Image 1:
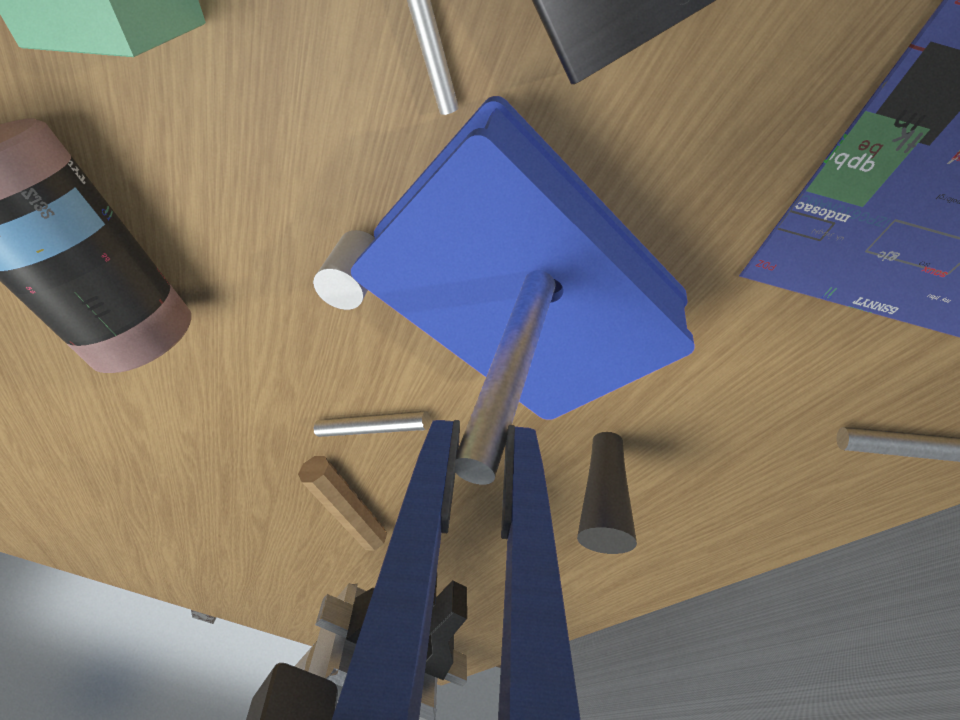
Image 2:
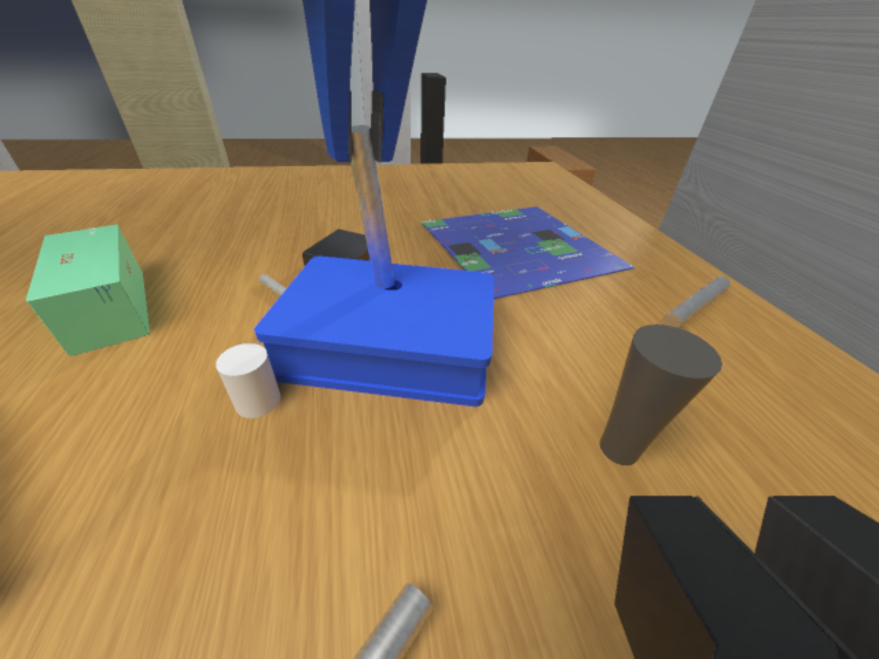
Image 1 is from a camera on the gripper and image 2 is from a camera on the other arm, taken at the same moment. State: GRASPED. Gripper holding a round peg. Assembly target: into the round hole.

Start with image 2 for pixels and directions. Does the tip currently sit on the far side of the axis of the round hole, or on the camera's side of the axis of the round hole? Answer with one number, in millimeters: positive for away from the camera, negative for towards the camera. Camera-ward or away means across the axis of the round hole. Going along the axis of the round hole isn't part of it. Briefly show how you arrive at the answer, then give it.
Image 2: tip at (385, 282), round hole at (392, 285)
Image 1: tip at (539, 283), round hole at (547, 290)
Let g be the gap along the axis, d the offset away from image 2's camera, and s the offset to the right in image 2
s ≈ -4.1 mm
In image 2 it looks 1.4 mm out along the axis: 0.85 g + 0.53 d + 0.01 s = 1.4
In image 1 it looks -2.0 mm out along the axis: 0.62 g - 0.71 d + 0.34 s = -2.0
Solving: g = 0.8 mm, d = 1.5 mm
=> 1.5

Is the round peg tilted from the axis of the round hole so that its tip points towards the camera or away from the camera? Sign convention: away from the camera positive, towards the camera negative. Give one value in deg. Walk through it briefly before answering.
If it were straight, the round peg would be seen about 58° from end-on
It's seen about 56° from end-on
Its tail end leans 58 - 56 = 2° towards the camera, so its tip points away from the camera
=> 2

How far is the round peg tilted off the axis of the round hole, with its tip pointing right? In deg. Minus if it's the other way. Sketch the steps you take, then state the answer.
Tip at (385, 282)
50 mm back along its center line: (369, 196)
If it were straight, that would be at (380, 194)
The difference has a component of 10.6 px left
At about 2.11 px/mm, that's 10.6 / 2.11 = 5.0 mm
Its tail end leans asin(5.0 / 50) = 6° that way, so its tip points right
=> 6
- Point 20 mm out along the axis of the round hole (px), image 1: (541, 327)
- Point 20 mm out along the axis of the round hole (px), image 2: (391, 253)
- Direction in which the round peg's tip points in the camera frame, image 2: [0.05, 0.75, 0.66]
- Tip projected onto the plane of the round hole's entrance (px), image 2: (385, 284)
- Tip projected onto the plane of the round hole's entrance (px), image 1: (539, 282)

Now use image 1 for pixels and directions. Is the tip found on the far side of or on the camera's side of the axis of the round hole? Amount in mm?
Camera's side, 3.1 mm

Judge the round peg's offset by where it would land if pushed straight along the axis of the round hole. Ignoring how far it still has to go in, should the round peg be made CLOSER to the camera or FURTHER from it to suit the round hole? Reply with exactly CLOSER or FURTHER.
FURTHER
